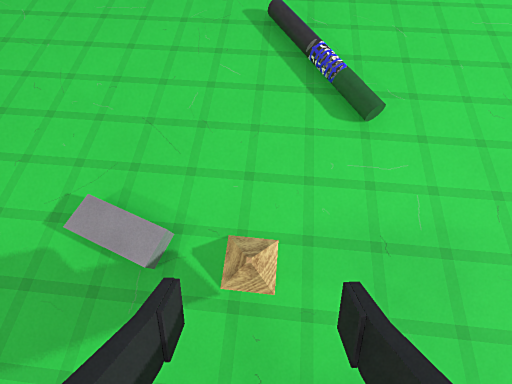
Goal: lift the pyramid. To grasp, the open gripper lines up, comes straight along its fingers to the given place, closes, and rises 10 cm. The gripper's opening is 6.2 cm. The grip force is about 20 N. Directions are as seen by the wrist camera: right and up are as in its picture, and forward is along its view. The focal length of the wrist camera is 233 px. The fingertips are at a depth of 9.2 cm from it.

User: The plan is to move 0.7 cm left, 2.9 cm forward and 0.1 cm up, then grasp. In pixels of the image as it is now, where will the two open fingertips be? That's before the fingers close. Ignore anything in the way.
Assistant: (187, 274) and (306, 277)

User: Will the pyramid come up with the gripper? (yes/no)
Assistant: no
